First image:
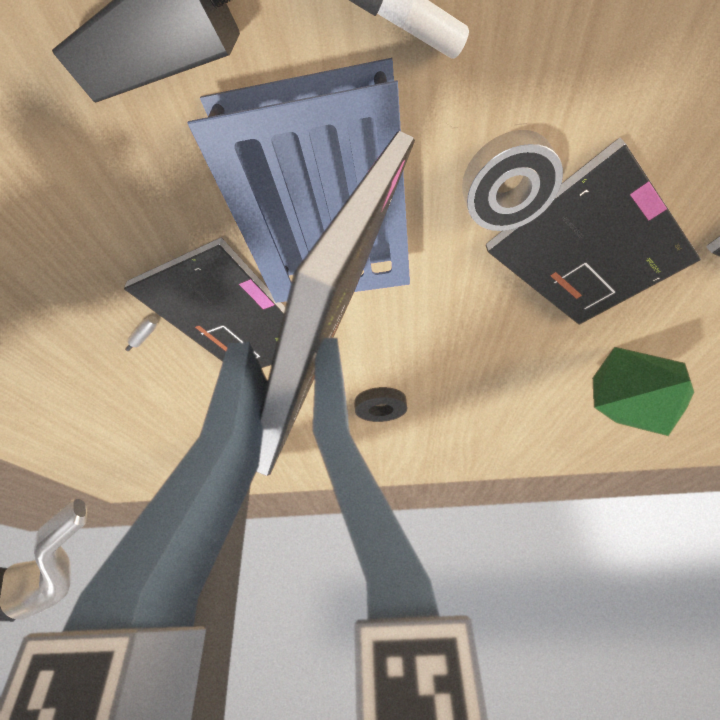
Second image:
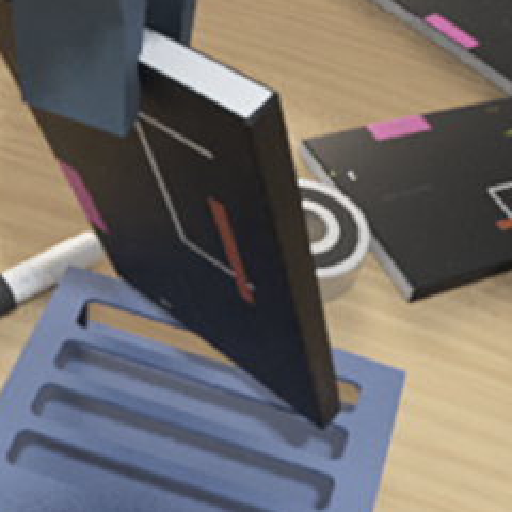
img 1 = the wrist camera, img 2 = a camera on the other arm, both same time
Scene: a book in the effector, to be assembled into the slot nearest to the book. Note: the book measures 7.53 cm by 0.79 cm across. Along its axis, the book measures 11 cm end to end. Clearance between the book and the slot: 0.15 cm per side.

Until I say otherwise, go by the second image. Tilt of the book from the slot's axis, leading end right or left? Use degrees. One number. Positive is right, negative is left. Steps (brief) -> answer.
Leading end at (222, 337)
50 mm back along its center line: (178, 225)
If it were straight, that would be at (250, 198)
The difference has a component of 64.6 px left
At about 4.63 px/mm, that's 64.6 / 4.63 = 14.0 mm
Its rear end leans asin(14.0 / 50) = 16° that way, so its leading end points right
Answer: 16

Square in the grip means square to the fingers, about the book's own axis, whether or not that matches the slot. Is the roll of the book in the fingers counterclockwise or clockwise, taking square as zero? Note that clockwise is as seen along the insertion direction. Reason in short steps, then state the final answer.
Across its leading end, its midline runs from (214, 346) to (231, 328)
Square in the fingers, that would run from (218, 348) to (227, 326)
So it's rolled about 22° clockwise
Answer: clockwise

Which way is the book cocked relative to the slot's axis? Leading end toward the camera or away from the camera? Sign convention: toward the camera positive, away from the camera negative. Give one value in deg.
-11

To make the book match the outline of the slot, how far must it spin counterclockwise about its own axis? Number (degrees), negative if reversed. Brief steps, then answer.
Across its leading end, its midline runs from (214, 346) to (231, 328)
Matched to the slot, that would run from (219, 348) to (226, 326)
So it's rolled about 27° clockwise
Answer: 27

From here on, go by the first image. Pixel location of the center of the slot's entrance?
(373, 210)

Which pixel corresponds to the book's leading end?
(372, 223)

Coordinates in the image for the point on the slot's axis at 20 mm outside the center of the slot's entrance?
(376, 238)

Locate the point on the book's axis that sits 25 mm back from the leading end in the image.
(360, 247)

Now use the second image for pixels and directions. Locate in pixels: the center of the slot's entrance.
(217, 353)

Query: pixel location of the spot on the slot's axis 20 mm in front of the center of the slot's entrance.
(227, 305)

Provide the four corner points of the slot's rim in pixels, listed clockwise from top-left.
(87, 295), (362, 383), (354, 415), (72, 324)

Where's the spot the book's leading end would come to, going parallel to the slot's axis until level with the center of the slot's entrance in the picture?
(218, 356)

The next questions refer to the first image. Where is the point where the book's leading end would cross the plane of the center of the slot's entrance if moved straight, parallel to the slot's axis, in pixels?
(371, 212)
